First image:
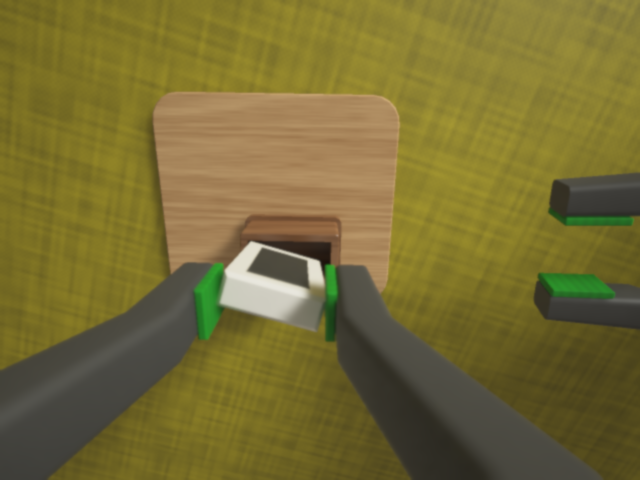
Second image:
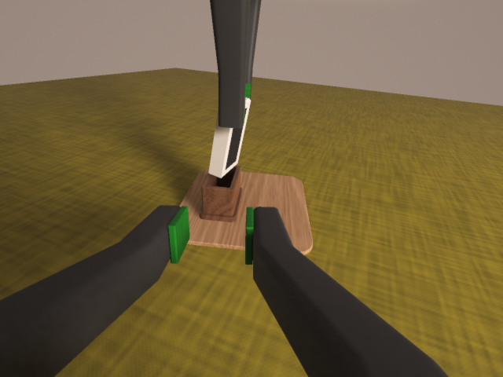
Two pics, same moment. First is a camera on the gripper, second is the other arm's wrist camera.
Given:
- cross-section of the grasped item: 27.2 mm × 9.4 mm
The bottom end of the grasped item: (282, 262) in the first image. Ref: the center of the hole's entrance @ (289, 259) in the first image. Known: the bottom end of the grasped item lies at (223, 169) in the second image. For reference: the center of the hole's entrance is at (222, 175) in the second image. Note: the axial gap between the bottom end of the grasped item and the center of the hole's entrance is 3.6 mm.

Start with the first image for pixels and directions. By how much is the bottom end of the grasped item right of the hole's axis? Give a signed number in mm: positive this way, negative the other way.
-3

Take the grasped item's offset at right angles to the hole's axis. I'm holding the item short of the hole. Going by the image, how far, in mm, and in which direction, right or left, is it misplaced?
3 mm, left

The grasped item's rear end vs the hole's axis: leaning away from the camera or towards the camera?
towards

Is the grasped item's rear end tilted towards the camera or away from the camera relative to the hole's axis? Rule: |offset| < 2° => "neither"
towards

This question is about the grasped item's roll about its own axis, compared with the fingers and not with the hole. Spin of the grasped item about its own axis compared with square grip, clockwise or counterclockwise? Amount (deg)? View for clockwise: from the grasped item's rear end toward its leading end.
16.1° clockwise

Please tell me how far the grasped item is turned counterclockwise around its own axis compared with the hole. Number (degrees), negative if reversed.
-16.3
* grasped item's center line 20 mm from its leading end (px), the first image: (278, 275)
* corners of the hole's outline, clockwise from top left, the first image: (247, 240), (331, 241), (330, 277), (249, 276)
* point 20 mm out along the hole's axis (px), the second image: (223, 148)
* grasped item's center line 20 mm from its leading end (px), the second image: (228, 143)
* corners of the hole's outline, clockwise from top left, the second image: (216, 165), (236, 166), (229, 187), (206, 185)
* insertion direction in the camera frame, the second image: [-0.06, 0.87, 0.49]
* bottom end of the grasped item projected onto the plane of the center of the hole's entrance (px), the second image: (223, 173)
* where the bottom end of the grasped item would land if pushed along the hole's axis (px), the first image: (283, 259)

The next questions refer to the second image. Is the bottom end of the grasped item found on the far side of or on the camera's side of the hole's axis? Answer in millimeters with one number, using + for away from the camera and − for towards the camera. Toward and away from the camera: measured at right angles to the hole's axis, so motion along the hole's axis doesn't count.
3

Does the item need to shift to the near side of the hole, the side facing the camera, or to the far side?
near
